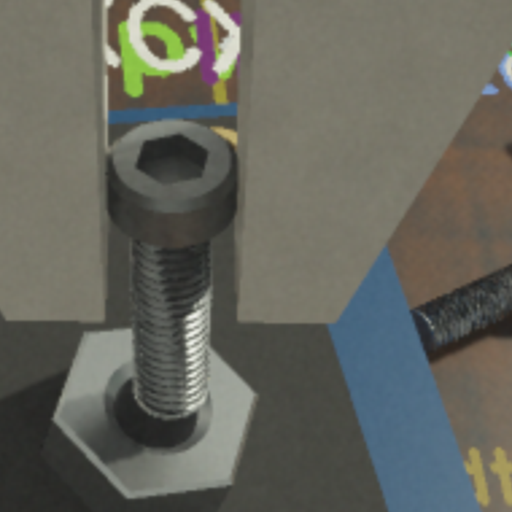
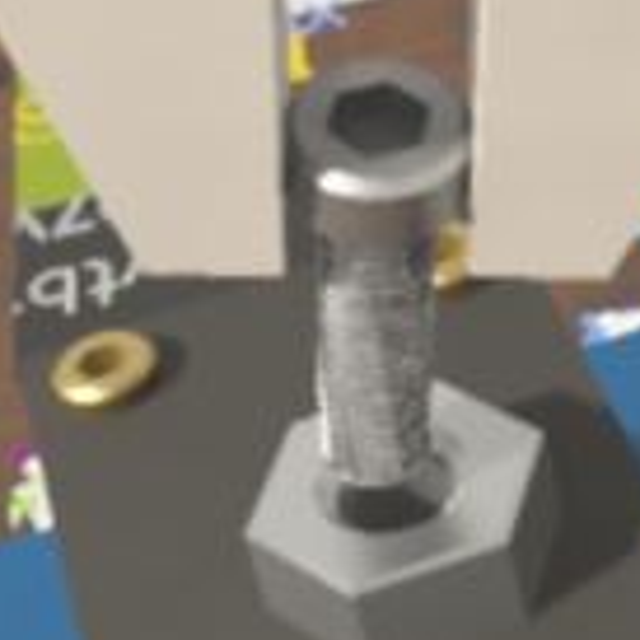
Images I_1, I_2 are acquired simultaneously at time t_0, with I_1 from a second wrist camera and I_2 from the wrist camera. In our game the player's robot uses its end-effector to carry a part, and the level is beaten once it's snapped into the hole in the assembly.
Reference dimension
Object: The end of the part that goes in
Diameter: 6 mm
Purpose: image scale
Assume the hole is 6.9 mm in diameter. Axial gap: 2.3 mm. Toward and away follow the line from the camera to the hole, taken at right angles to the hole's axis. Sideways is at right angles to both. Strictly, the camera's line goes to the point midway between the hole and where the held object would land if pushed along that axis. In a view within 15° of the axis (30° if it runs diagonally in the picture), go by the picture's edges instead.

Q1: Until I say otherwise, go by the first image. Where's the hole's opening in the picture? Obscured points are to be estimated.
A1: (158, 404)

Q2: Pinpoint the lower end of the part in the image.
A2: (170, 391)

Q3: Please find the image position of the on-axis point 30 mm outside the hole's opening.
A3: (257, 189)

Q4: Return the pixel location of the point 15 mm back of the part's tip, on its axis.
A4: (171, 258)

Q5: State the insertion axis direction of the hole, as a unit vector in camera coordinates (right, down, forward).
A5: [-0.23, 0.54, 0.81]

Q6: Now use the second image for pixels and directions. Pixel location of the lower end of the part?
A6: (375, 446)

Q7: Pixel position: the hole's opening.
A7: (392, 477)

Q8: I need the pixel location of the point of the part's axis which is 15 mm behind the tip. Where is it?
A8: (377, 259)

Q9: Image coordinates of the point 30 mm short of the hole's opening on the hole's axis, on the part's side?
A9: (261, 21)

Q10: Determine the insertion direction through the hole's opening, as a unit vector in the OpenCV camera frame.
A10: [0.21, 0.80, 0.56]

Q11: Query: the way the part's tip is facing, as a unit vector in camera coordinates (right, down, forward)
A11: [-0.01, 0.70, 0.71]

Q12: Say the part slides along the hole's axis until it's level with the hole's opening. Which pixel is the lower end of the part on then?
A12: (384, 477)

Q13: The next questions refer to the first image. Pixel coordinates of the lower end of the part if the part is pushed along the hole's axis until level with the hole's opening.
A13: (163, 405)

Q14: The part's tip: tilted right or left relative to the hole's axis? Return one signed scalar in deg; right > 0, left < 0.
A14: +15

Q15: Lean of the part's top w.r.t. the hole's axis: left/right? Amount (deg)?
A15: left, 15 degrees

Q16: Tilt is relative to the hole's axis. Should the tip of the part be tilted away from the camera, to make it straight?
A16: Yes

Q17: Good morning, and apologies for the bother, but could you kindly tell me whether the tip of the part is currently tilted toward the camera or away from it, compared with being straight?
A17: Toward

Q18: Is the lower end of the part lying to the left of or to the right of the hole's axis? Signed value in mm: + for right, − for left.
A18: 0

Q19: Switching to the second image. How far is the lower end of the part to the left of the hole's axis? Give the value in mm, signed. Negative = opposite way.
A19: 0
